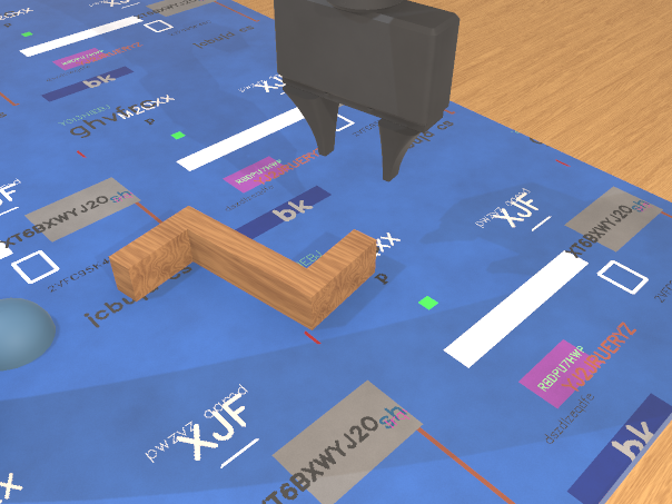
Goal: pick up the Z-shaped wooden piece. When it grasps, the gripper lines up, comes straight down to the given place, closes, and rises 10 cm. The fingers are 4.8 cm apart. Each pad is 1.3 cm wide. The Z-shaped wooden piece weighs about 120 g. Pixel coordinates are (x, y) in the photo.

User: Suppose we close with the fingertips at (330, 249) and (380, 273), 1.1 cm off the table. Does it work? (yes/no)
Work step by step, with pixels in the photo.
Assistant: Way in: clear.
The fingers overlap it by 2.3 cm from their tips.
Width at the pads: 2.2 cm
Once gripped, the pads press on it head-on.
Weight: about 120 g
Center of mass: (247, 264), 8.7 cm horizontally from the middle of where it's gripped
The pads can hold that.
Answer: yes
